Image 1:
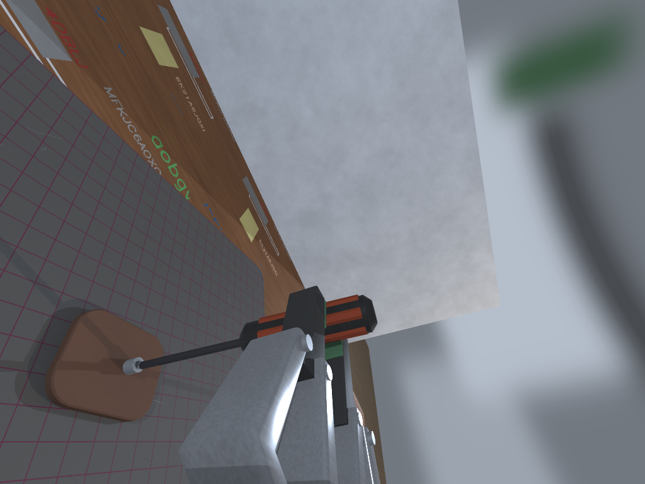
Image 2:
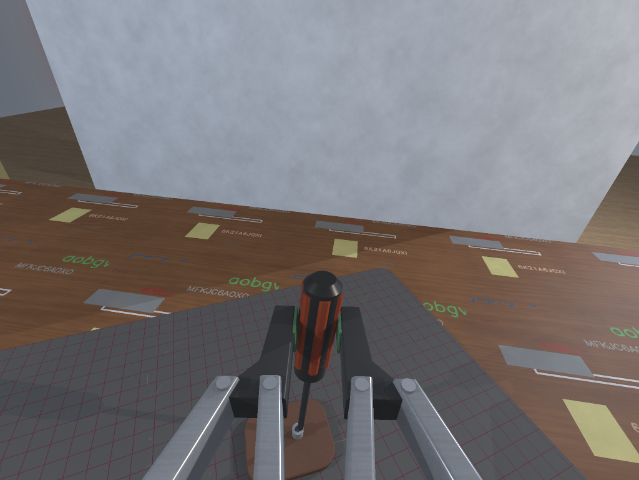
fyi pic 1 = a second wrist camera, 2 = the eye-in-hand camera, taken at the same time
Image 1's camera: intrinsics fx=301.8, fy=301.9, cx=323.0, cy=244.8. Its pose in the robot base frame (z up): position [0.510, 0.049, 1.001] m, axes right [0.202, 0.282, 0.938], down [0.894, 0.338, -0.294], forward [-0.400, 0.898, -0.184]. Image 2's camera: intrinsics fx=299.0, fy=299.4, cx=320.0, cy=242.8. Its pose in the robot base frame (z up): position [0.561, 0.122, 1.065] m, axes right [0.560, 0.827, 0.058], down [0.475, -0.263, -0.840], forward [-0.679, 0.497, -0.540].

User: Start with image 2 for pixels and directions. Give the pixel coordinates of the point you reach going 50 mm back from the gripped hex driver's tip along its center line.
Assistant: [308, 375]

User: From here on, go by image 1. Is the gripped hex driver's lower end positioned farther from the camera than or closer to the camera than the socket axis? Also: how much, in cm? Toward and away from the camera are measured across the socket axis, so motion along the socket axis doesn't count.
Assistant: Farther, 0.13 cm

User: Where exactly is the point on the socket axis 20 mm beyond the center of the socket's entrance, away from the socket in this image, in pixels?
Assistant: [174, 354]

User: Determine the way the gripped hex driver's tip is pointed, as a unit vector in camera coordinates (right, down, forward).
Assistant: [-0.96, 0.26, 0.14]

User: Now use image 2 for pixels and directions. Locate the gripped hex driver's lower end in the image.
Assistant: [300, 427]

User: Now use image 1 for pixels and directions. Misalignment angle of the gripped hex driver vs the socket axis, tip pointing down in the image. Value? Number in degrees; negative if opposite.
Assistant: -2

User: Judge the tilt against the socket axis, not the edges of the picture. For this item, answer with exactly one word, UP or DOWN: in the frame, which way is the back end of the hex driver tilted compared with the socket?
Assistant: DOWN

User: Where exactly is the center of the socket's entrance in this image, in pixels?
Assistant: [138, 364]

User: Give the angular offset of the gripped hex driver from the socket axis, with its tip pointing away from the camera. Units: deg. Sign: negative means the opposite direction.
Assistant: -3

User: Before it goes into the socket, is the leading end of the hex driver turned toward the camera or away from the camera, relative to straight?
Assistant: toward

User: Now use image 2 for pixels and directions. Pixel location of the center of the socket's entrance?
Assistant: [297, 428]

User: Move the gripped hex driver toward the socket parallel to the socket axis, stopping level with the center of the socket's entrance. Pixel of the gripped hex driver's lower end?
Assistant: [300, 428]

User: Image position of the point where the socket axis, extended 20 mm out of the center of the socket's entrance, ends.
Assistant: [298, 410]

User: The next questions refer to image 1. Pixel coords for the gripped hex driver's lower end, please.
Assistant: [141, 365]

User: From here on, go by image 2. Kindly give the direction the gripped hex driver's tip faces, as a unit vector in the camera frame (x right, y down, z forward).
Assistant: [-0.12, 0.85, 0.52]

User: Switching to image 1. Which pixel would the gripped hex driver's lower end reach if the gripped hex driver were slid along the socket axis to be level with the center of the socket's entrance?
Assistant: [140, 365]

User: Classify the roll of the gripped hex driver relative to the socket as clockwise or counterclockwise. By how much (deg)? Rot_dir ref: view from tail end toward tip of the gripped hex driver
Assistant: Can't tell exactly from this view: probably between 42 degrees clockwise and 7 degrees clockwise. I'd look again from closer, or from another side.

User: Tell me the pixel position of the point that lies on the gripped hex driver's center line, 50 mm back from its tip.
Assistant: [239, 342]

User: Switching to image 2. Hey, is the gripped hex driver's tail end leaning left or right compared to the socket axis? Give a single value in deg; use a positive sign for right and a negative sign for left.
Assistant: 4

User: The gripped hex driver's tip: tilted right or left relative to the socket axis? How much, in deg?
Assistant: Left, 4 degrees
